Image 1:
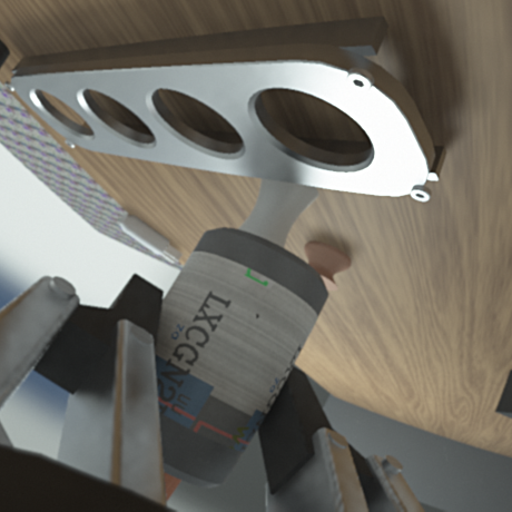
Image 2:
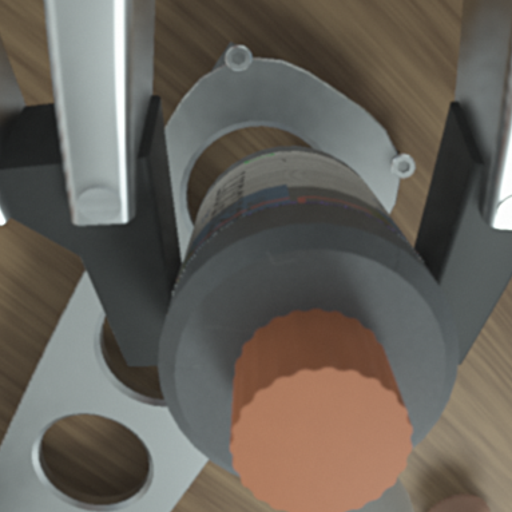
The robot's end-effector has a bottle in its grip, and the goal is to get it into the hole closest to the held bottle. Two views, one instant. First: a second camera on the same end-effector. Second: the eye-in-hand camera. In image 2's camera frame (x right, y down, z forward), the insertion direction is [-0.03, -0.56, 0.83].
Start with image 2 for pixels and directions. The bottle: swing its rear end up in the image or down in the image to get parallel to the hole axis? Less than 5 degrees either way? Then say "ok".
ok
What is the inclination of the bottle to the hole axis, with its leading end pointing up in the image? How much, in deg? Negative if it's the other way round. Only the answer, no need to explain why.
-1
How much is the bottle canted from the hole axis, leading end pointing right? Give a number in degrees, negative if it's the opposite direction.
1
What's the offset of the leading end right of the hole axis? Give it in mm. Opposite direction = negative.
5
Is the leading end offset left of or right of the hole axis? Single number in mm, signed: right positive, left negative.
5
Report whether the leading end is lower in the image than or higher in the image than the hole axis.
Higher
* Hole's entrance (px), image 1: (309, 133)
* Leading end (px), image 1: (268, 260)
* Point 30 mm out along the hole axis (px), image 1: (258, 233)
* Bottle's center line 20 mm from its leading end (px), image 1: (226, 335)
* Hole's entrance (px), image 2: (259, 198)
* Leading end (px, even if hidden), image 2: (289, 234)
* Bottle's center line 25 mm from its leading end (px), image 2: (297, 286)
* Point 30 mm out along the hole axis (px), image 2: (262, 239)
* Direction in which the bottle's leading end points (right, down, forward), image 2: [-0.02, -0.55, 0.84]
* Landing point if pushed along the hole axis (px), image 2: (279, 188)
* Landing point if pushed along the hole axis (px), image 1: (328, 140)
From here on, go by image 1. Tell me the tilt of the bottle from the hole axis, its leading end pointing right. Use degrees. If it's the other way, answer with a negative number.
1
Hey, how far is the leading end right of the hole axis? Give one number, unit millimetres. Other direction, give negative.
5
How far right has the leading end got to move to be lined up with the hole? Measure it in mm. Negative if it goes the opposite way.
-5
